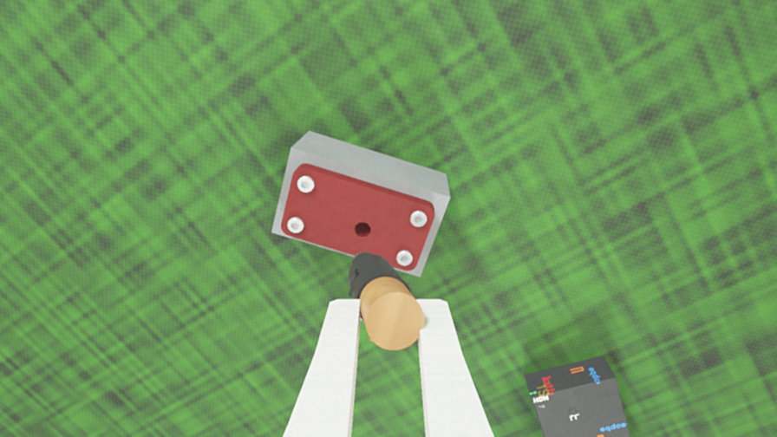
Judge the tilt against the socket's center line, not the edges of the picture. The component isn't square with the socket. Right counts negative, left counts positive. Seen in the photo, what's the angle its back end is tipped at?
-8°
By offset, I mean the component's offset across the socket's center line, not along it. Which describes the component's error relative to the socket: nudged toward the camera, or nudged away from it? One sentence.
It's nudged toward the camera.
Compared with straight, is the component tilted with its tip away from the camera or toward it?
It's tilted with its tip away from the camera.
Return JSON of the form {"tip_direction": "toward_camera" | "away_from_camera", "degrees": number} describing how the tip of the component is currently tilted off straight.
{"tip_direction": "away_from_camera", "degrees": 19}
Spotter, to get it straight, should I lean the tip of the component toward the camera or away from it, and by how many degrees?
Toward the camera, 19°
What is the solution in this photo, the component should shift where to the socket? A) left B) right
A
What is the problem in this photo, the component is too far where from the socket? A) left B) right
B
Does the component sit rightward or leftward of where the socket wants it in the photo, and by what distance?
Rightward, 2.3 mm
